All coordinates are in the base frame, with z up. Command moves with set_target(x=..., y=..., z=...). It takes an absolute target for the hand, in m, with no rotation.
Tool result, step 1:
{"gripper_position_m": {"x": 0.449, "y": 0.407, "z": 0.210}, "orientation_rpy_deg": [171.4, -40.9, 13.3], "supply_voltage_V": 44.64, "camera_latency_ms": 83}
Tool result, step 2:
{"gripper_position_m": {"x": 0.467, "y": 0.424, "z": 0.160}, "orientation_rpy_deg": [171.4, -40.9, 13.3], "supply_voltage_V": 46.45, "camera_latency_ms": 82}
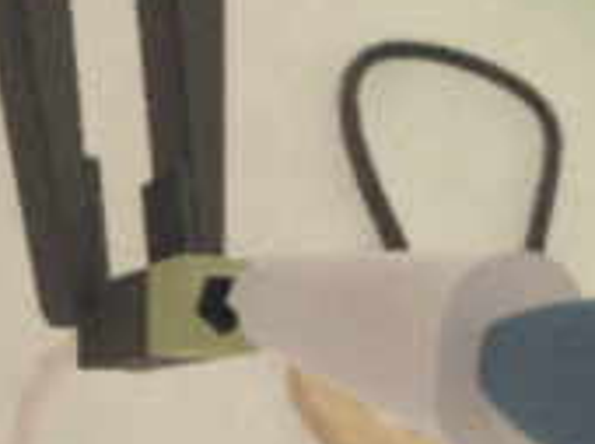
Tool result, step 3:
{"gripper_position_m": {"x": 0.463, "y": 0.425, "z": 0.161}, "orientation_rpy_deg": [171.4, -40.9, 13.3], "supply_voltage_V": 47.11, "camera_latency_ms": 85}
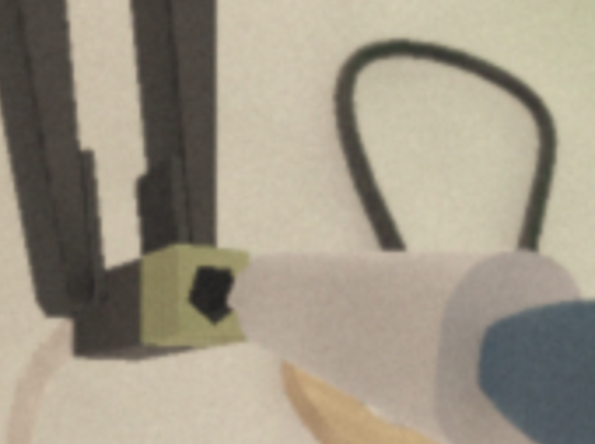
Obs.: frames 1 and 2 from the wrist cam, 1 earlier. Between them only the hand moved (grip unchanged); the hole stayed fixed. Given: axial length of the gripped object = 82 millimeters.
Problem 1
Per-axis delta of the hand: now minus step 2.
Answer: {"x": -0.004, "y": 0.001, "z": 0.001}
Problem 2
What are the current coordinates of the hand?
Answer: {"x": 0.463, "y": 0.425, "z": 0.161}
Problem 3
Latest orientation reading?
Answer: [171.4, -40.9, 13.3]
